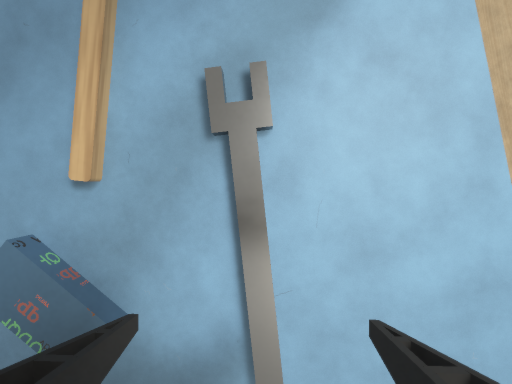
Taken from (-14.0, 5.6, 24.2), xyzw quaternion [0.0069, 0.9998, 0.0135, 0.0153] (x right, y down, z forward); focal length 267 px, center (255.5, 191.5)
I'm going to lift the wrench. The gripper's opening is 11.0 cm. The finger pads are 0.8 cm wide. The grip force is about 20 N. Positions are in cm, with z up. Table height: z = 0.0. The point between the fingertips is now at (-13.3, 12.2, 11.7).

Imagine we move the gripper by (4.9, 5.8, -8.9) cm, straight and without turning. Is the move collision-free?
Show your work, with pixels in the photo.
Path of the gripper's tip: (252, 324) to (198, 337)
Height above the table: 11.7 cm to 2.8 cm
Nothing is in the way.
Answer: Yes
